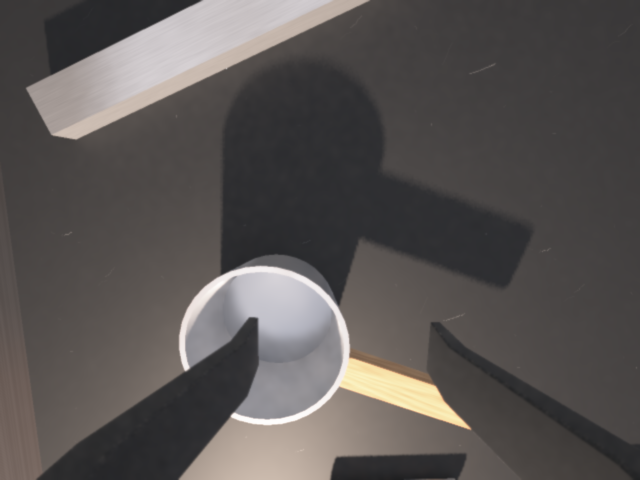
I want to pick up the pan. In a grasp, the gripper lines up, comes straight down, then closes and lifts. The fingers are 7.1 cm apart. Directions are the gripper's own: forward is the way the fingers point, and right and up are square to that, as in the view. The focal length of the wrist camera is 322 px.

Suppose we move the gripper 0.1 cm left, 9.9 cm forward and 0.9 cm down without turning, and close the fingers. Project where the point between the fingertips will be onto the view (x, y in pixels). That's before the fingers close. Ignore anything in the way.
(333, 288)

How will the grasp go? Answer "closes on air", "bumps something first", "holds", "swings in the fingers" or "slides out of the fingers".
holds
